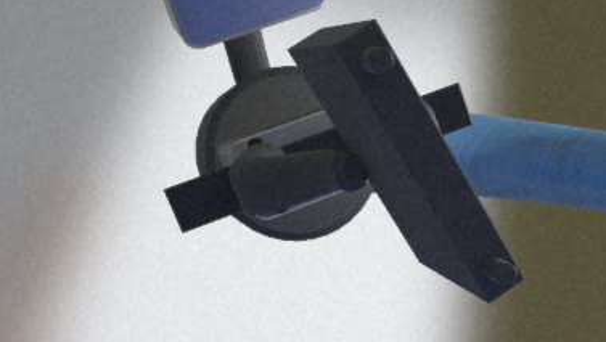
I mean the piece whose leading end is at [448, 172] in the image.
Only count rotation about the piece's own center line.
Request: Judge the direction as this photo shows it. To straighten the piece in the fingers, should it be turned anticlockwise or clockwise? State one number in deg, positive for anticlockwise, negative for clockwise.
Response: -12.2
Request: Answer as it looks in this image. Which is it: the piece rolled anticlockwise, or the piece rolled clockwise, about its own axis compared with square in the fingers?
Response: anticlockwise
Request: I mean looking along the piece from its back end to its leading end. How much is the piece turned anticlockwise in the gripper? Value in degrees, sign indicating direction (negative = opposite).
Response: -12.2
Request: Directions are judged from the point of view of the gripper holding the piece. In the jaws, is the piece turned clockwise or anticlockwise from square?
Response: clockwise
